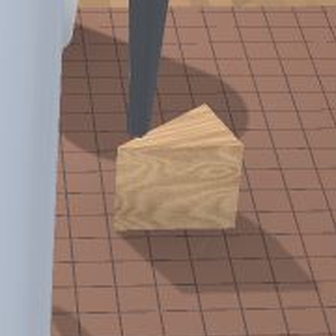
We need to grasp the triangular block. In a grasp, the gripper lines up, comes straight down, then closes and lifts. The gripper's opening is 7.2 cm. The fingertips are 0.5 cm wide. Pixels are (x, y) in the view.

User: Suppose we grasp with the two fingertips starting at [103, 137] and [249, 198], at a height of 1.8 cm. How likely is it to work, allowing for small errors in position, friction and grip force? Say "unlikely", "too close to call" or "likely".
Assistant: likely
